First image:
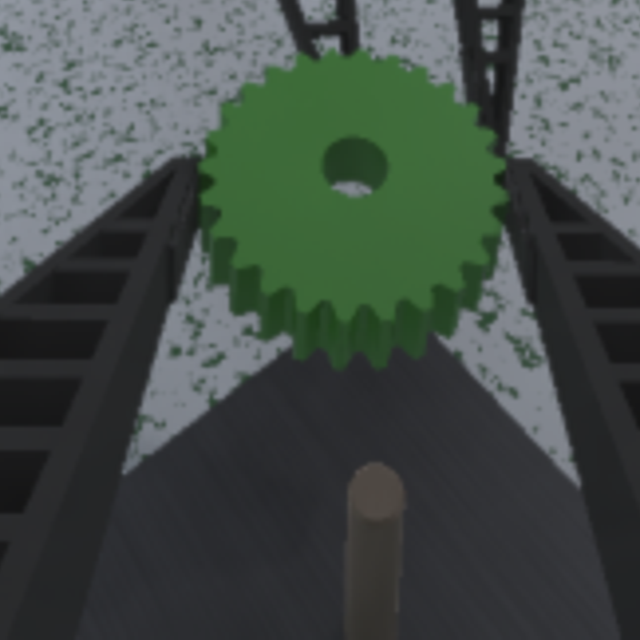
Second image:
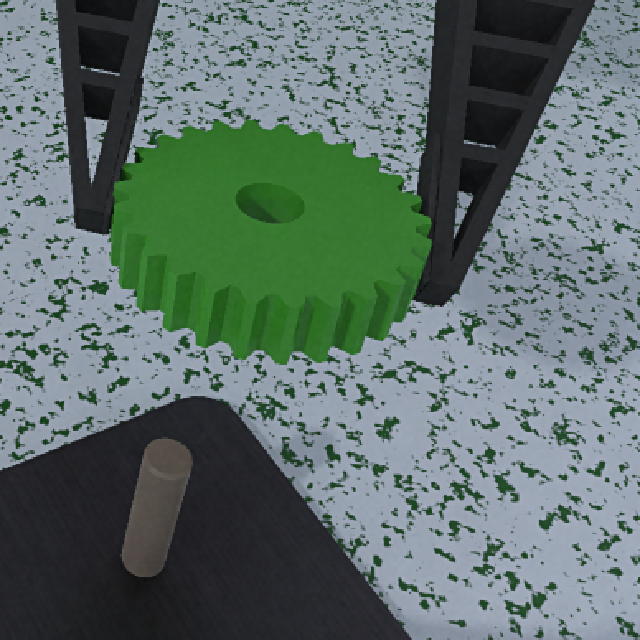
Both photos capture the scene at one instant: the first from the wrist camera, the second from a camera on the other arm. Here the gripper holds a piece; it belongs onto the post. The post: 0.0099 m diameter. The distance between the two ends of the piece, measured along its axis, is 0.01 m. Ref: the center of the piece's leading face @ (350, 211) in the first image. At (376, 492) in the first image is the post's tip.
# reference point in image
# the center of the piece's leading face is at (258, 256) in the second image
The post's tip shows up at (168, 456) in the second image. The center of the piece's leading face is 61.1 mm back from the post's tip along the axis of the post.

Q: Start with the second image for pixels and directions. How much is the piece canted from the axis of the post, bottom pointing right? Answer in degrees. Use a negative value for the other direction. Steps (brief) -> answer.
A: Bottom at (258, 256)
10 mm back along its center line: (269, 204)
If it were straight, that would be at (272, 208)
The difference has a component of 4.3 px left
At about 6.9 px/mm, that's 4.3 / 6.9 = 0.6 mm
Its top leans asin(0.6 / 10) = 3° that way, so its bottom points right
Final answer: 3
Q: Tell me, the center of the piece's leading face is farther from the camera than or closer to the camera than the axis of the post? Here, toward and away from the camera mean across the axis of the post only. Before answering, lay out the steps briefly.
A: The second image: bottom at (258, 256), post at (168, 456)
The first image: bottom at (350, 211), post at (376, 492)
Let g be the gap along the axis, d the offset away from the second image's camera, and s the offset to the right in the second image
s ≈ 6.0 mm
In the second image it looks 33.0 mm out along the axis: 0.58 g + 0.81 d - 0.02 s = 33.0
In the first image it looks 33.2 mm out along the axis: 0.5 g - 0.87 d + 0.02 s = 33.2
Solving: g = 61.1 mm, d = -2.9 mm
Final answer: closer
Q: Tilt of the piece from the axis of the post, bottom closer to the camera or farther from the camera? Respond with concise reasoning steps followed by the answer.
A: If it were straight, the piece would be seen about 48° from end-on
It's seen about 52° from end-on
Its top leans 52 - 48 = 4° farther from the camera, so its bottom points closer to the camera
Final answer: closer
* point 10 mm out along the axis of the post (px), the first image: (377, 454)
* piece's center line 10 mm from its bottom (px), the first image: (354, 166)
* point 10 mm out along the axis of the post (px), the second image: (176, 426)
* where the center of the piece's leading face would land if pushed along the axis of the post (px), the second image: (194, 477)
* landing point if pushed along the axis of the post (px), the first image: (344, 469)
